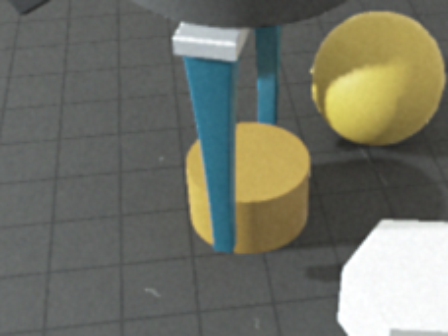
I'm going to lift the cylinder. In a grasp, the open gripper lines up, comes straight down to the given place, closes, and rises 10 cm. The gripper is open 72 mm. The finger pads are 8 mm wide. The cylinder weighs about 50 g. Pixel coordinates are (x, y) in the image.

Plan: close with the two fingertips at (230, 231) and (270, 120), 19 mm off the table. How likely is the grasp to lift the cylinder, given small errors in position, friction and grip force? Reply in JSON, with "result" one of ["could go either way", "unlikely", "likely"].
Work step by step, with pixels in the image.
Way in: clear.
The fingers overlap it by 10 mm from their tips.
Width at the pads: 49 mm
Once gripped, the pads press on it head-on.
Weight: about 50 g
Center of mass: (248, 186), 0 mm horizontally from the middle of where it's gripped
The pads can hold that.
Answer: {"result": "likely"}
